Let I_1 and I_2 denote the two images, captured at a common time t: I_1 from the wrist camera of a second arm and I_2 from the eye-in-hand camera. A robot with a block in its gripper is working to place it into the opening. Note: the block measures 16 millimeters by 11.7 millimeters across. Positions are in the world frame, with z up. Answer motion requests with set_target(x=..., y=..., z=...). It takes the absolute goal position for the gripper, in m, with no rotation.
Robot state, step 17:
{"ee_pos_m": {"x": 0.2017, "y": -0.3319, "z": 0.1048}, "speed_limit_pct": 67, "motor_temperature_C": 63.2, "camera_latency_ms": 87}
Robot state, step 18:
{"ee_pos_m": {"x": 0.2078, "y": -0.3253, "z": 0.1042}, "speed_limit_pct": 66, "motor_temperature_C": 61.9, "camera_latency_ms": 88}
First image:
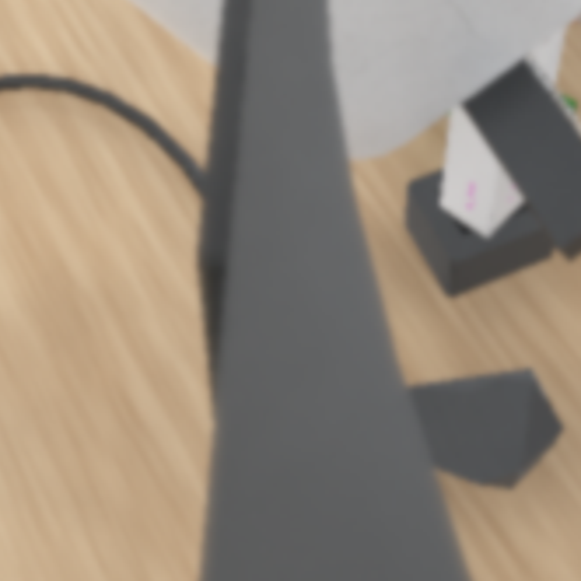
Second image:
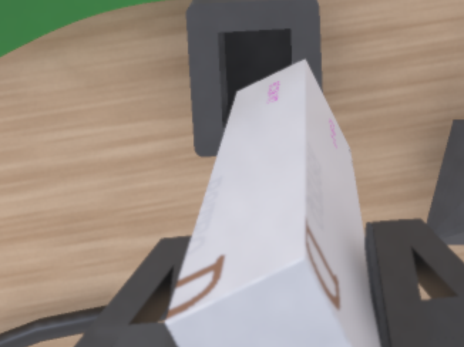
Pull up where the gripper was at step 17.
{"x": 0.2017, "y": -0.3319, "z": 0.1048}
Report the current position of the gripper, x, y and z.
{"x": 0.2078, "y": -0.3253, "z": 0.1042}
